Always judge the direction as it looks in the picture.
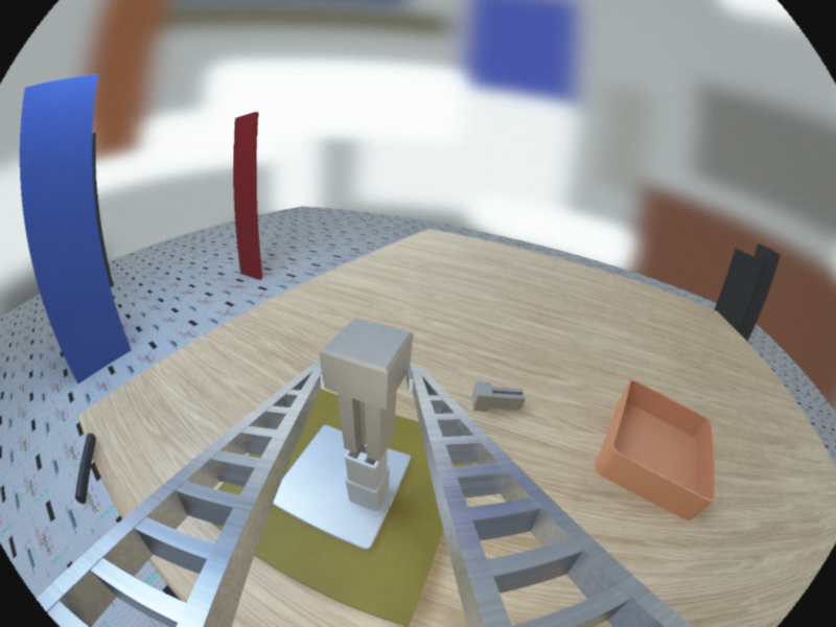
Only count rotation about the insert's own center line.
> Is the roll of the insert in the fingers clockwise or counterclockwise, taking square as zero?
clockwise
